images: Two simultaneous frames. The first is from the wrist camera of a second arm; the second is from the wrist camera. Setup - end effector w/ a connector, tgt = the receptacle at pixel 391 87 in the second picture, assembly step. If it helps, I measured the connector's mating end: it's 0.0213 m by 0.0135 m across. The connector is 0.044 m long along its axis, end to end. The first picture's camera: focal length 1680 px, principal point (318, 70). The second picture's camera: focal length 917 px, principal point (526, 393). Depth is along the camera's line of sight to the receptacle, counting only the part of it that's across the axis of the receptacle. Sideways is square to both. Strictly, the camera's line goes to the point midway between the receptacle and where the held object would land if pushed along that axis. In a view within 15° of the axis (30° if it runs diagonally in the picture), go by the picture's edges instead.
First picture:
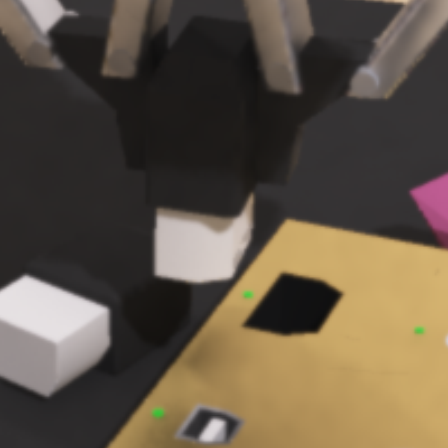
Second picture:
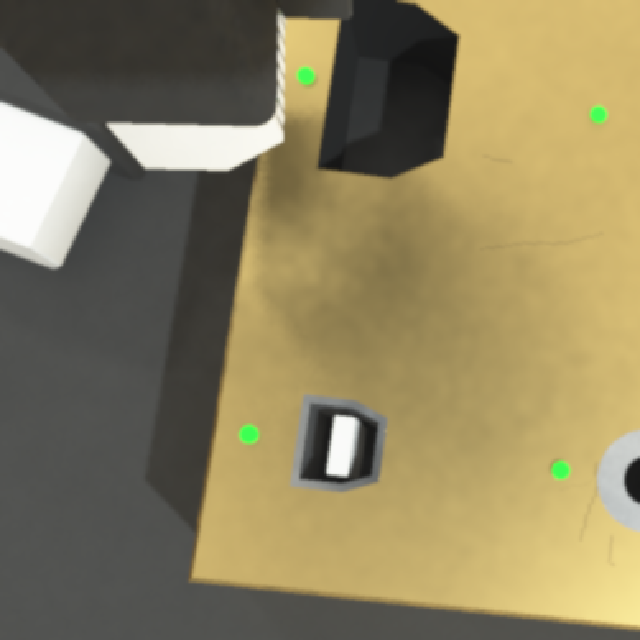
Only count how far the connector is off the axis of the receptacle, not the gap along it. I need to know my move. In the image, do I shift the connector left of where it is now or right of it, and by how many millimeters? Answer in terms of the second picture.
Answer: Right of it, 17.1 mm

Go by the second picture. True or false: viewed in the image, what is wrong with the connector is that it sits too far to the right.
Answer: False

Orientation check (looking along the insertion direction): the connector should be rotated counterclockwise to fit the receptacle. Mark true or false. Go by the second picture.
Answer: False

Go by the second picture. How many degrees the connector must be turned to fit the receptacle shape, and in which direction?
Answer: 7° clockwise

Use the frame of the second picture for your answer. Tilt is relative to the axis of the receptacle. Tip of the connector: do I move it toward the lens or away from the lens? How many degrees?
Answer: Toward the lens, 2°
